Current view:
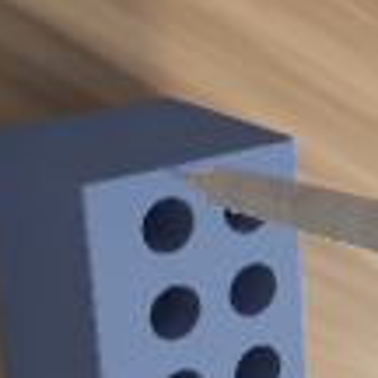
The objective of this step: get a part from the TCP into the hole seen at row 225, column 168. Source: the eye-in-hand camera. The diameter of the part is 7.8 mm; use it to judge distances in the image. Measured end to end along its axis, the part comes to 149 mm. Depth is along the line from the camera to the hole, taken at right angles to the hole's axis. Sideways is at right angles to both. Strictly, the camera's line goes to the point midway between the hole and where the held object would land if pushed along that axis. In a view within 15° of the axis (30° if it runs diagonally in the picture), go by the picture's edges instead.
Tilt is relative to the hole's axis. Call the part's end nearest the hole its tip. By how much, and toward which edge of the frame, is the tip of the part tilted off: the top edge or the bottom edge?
3° toward the bottom edge

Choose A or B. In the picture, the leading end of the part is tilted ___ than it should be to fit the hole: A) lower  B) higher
A

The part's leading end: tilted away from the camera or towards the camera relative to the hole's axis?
Away

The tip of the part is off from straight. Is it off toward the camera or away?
away

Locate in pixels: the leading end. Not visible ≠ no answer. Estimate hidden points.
(185, 177)

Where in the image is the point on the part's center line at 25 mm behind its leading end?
(250, 193)

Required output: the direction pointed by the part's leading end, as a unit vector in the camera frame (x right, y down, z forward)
[-0.52, -0.10, 0.85]

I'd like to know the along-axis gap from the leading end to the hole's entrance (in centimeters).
0.02

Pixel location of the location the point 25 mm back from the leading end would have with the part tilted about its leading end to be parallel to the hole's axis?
(264, 209)

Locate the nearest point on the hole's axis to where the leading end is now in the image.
(169, 225)

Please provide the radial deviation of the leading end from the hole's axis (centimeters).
0.89
